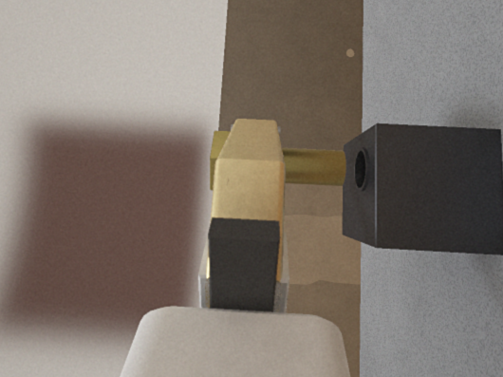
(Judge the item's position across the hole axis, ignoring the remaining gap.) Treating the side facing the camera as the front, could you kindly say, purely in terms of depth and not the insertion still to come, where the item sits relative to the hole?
Behind it
